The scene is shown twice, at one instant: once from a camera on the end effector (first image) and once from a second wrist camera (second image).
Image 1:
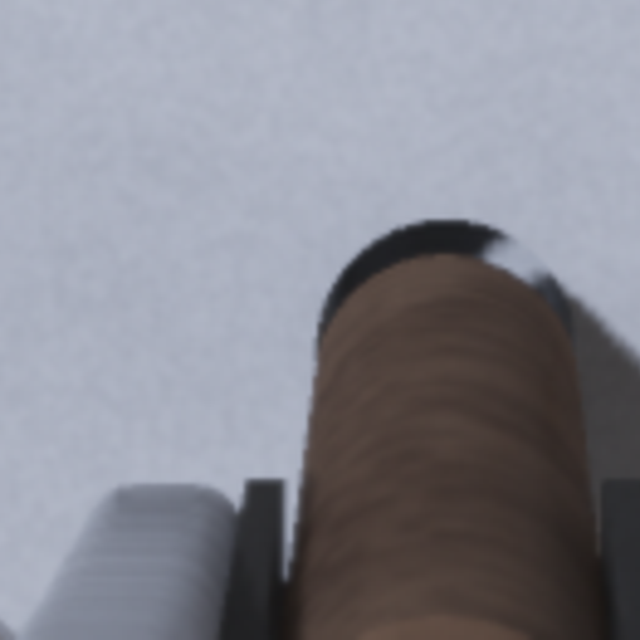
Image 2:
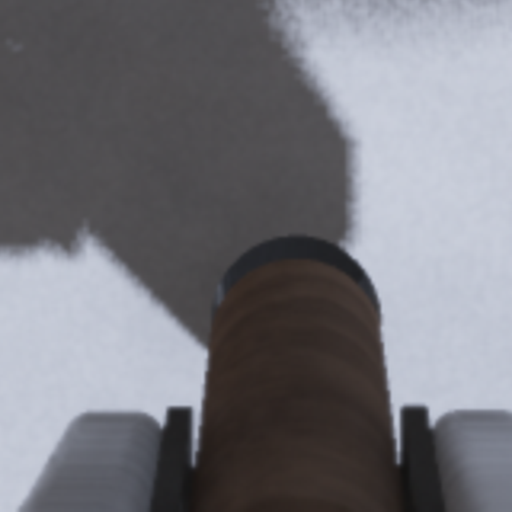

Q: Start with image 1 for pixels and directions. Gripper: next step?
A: It's lined up and straight, so slide it straight in.
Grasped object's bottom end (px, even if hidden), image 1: [446, 381]
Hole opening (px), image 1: [446, 349]
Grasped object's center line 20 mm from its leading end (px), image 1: [445, 526]
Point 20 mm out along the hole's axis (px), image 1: [446, 485]
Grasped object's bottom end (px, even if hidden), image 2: [296, 341]
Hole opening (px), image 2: [296, 321]
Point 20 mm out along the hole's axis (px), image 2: [296, 410]
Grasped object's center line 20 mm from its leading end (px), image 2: [296, 437]
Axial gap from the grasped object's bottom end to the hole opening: 5.2 mm
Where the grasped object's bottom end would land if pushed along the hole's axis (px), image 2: [296, 321]
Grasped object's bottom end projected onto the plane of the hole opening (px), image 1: [446, 349]
